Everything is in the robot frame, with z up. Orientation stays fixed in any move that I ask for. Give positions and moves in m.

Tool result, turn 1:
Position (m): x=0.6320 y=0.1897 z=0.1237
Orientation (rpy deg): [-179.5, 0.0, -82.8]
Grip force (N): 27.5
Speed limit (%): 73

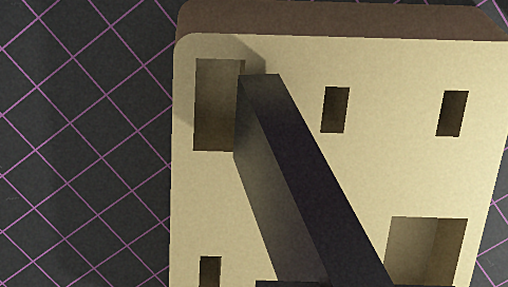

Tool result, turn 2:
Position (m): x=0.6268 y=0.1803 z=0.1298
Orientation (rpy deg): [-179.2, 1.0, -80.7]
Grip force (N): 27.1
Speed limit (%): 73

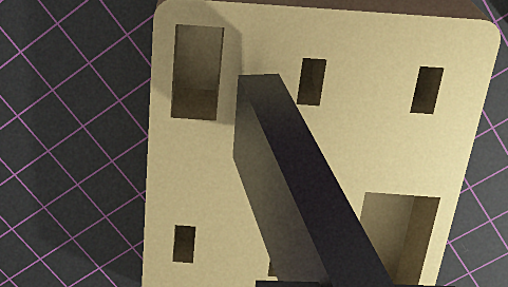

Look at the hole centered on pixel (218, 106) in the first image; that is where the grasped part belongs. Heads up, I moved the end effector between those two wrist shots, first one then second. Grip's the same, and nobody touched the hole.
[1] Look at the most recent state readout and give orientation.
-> [-179.2, 1.0, -80.7]

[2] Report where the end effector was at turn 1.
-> x=0.6320 y=0.1897 z=0.1237
